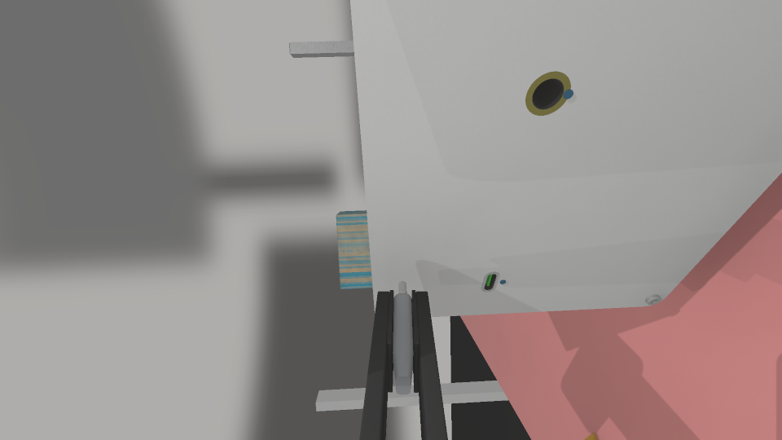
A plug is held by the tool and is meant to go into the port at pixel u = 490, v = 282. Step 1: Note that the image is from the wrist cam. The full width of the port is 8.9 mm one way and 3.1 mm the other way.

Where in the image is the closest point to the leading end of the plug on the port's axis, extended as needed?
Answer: (493, 292)

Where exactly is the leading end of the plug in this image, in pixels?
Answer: (402, 289)

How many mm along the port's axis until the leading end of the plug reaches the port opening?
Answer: 4 mm

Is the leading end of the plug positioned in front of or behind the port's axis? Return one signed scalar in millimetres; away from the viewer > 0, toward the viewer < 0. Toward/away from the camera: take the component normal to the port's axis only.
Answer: -11

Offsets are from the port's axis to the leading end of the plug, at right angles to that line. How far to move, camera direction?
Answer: 11 mm away from the camera.

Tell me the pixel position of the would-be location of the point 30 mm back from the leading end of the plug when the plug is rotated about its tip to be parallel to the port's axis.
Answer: (411, 385)

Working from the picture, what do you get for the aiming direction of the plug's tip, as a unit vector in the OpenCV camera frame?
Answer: [0.02, -0.60, 0.80]

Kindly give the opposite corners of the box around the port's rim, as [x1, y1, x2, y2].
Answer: [484, 273, 496, 289]

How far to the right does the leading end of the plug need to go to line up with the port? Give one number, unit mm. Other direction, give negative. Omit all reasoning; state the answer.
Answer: 29

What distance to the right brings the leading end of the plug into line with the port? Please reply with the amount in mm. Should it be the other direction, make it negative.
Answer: 29

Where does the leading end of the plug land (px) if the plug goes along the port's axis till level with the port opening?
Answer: (401, 278)

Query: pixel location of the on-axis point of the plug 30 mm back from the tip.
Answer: (403, 381)

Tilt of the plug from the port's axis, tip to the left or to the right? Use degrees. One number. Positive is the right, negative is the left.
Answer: 3

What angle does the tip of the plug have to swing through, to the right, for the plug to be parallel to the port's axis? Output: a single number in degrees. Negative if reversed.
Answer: -3

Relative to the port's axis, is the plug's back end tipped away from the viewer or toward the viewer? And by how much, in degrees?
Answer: Toward, 5°

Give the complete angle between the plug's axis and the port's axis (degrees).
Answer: 6°
